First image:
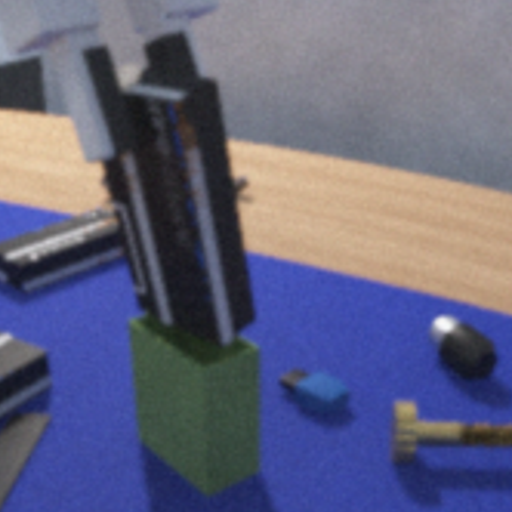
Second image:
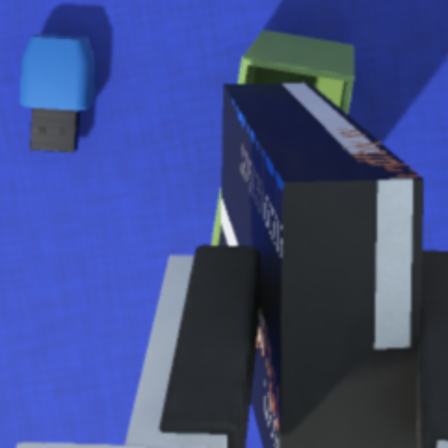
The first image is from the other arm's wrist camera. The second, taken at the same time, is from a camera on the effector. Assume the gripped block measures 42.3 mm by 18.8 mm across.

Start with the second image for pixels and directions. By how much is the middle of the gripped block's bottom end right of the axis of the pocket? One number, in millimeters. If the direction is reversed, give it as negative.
-2.7
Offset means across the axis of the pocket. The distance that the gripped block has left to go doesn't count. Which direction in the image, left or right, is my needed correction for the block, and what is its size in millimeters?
Right, 2.7 mm
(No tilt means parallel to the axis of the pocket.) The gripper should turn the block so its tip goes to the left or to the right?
So the tip goes to the right.
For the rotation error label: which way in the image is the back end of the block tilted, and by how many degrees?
Right, 12°
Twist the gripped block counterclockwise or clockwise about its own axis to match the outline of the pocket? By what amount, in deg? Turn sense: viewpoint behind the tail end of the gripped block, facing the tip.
clockwise, 8°
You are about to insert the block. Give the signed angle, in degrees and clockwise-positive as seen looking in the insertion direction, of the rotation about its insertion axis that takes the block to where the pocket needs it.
+8°
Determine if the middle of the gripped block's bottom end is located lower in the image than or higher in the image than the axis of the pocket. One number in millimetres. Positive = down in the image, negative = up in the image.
0.0
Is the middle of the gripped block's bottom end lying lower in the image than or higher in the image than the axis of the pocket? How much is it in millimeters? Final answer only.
0.0 mm
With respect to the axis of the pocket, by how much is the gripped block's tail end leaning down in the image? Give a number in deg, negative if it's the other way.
-1
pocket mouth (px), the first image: (191, 332)
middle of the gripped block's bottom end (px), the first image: (196, 314)
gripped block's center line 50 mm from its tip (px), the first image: (170, 193)
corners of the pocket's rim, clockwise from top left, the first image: (132, 319), (180, 303), (255, 346), (204, 366)
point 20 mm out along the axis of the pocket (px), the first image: (189, 282)
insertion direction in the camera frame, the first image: [0.04, 0.86, 0.51]
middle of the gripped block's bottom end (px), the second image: (265, 182)
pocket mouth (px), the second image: (280, 174)
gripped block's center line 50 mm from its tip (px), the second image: (303, 251)
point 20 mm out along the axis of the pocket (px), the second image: (273, 199)
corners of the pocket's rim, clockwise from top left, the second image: (247, 64), (346, 81), (312, 284), (214, 267)
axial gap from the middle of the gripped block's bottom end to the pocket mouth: 6.1 mm
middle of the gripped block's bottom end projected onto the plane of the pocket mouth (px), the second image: (267, 175)
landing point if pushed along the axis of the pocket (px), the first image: (196, 329)
